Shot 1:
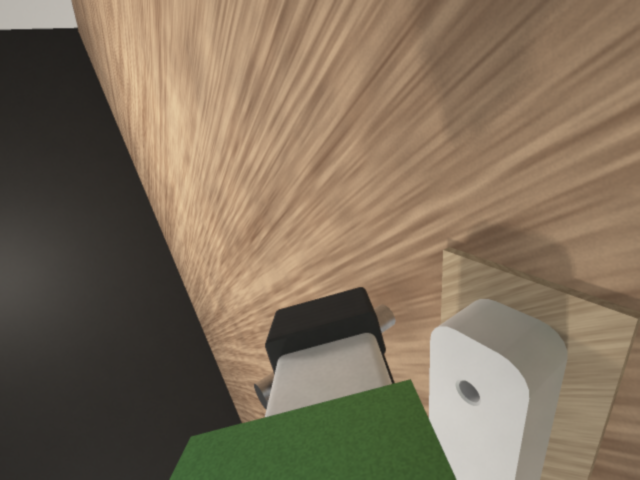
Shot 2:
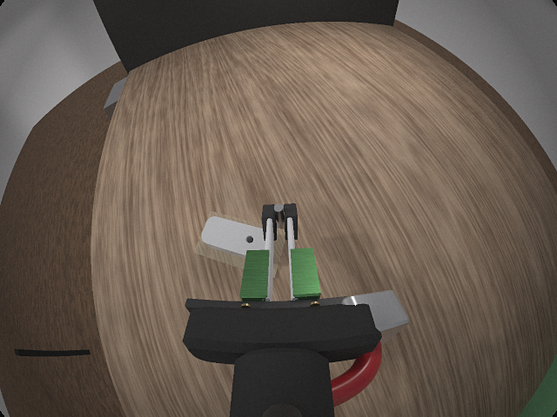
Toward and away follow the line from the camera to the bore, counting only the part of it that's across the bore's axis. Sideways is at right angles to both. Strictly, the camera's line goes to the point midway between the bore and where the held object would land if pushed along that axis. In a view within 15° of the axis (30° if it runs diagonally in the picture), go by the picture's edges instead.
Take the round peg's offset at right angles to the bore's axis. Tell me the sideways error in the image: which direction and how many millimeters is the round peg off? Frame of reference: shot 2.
Right, 33.5 mm
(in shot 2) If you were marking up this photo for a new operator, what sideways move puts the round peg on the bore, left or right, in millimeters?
Left, 33.5 mm
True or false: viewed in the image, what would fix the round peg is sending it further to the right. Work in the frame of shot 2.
False
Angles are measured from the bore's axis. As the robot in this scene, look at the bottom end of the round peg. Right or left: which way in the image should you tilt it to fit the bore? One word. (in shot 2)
left
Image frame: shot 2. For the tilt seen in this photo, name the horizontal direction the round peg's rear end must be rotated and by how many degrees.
Right, 2.0°
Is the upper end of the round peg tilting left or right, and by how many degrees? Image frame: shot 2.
Left, 2.0 degrees
